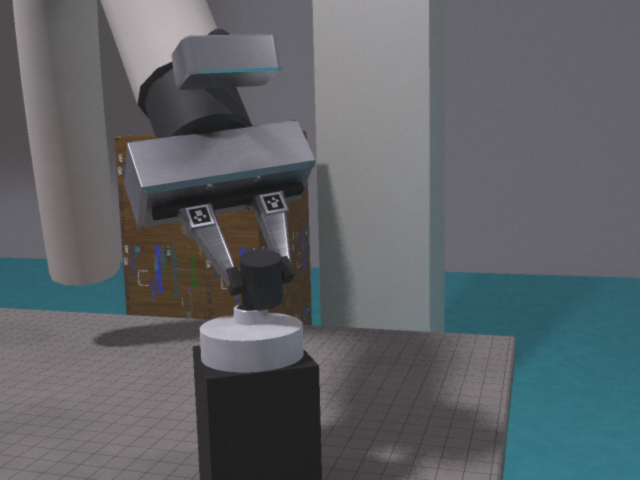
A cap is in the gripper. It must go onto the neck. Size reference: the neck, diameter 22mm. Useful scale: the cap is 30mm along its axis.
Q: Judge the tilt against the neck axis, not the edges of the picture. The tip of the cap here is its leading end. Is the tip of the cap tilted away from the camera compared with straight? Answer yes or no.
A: yes
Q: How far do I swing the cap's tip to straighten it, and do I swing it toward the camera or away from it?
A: 14°, toward the camera
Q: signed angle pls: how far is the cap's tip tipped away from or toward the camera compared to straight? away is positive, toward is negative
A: +14°
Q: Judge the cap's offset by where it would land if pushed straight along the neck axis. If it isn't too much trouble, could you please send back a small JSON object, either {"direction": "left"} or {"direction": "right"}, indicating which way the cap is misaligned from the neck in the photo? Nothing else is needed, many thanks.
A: {"direction": "right"}
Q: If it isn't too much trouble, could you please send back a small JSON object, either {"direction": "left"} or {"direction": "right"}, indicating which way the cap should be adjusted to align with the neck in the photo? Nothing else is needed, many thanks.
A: {"direction": "left"}
